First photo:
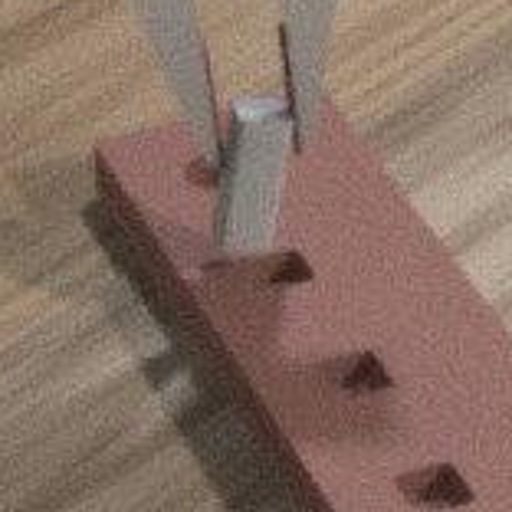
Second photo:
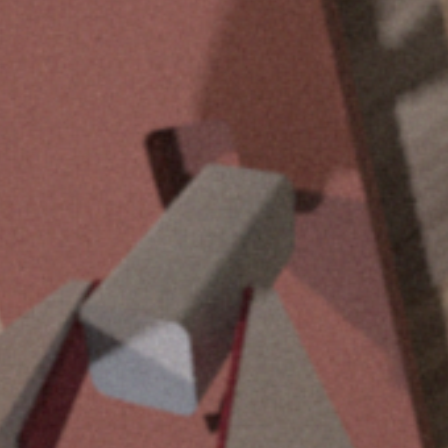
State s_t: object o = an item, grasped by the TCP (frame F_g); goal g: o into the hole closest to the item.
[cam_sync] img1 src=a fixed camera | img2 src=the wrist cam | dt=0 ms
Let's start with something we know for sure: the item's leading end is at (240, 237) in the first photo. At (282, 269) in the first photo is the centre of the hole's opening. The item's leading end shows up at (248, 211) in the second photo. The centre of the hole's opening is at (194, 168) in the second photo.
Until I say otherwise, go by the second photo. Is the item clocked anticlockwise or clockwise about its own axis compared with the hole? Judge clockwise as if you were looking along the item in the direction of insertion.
clockwise
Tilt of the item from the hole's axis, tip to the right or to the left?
right
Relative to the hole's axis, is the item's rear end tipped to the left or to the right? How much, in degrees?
11° left
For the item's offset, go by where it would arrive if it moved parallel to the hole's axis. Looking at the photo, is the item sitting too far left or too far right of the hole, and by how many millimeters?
Too far right, 8.4 mm
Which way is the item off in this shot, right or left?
It's off to the right.
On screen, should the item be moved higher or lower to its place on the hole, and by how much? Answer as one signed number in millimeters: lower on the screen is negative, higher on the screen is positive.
+2.7 mm
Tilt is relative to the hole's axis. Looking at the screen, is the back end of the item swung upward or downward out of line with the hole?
downward
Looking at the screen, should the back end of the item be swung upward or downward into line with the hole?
upward
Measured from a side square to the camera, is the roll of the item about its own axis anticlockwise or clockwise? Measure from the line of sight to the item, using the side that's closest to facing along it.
anticlockwise
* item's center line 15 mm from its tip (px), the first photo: (251, 174)
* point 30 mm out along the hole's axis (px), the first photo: (282, 154)
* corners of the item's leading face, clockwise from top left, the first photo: (209, 223), (262, 227), (272, 252), (217, 249)
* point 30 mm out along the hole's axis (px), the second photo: (124, 265)
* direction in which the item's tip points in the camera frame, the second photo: [0.25, -0.39, 0.89]
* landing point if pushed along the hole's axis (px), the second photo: (259, 189)
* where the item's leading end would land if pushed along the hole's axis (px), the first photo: (240, 266)
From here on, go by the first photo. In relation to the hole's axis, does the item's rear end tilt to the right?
yes
